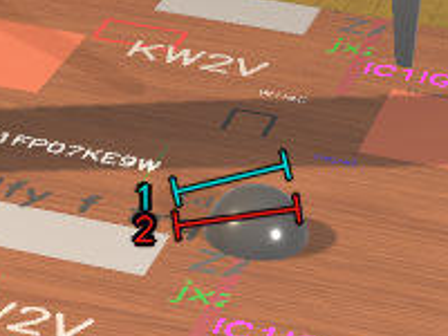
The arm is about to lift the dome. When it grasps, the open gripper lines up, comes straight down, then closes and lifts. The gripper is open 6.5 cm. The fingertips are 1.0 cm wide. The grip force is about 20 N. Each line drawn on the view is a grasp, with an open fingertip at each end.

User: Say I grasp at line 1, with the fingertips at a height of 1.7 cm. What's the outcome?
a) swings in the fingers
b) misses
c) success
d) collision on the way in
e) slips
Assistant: b
